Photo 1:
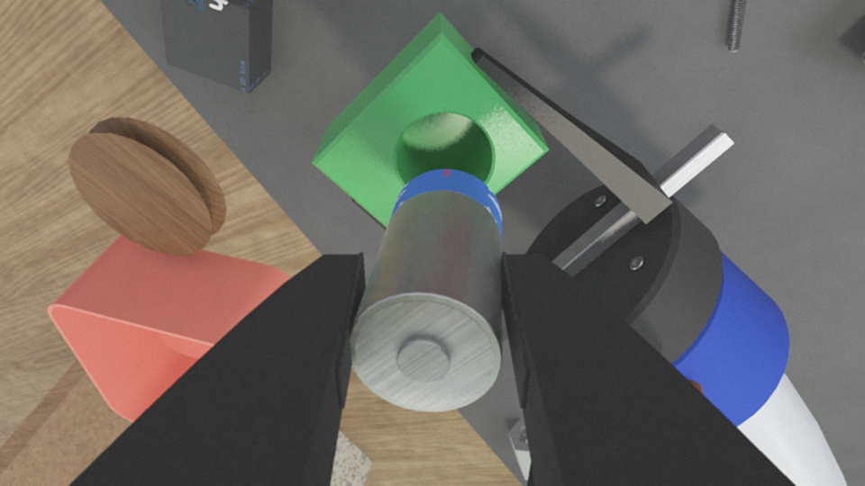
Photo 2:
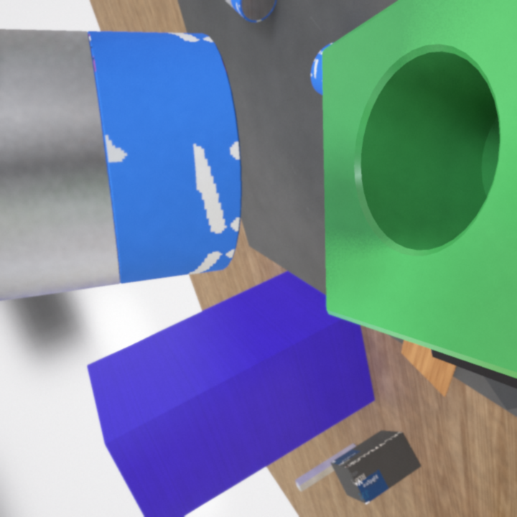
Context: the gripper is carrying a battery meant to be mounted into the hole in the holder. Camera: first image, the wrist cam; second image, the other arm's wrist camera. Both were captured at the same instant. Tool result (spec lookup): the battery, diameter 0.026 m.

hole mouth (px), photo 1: (444, 160)
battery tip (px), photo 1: (447, 218)
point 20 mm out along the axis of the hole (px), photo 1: (445, 191)
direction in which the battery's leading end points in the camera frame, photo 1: [0.10, -0.50, 0.86]
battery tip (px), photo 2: (209, 158)
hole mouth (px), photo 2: (412, 155)
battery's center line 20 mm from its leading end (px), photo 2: (19, 170)
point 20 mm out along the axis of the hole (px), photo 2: (288, 151)
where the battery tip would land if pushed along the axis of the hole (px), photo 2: (420, 162)
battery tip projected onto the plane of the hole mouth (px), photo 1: (444, 167)
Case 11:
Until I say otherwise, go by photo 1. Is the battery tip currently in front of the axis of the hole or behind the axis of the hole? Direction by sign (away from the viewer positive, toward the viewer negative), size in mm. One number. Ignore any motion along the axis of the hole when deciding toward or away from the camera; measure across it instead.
2.0
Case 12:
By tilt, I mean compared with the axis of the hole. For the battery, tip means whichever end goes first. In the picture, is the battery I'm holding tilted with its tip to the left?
No
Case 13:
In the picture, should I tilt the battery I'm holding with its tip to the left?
Yes
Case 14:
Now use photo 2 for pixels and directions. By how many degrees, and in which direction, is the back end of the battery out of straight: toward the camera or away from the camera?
4°, away from the camera
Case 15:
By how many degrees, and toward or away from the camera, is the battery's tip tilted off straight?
4 degrees, toward the camera.
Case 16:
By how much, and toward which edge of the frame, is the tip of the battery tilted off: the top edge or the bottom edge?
4° toward the top edge
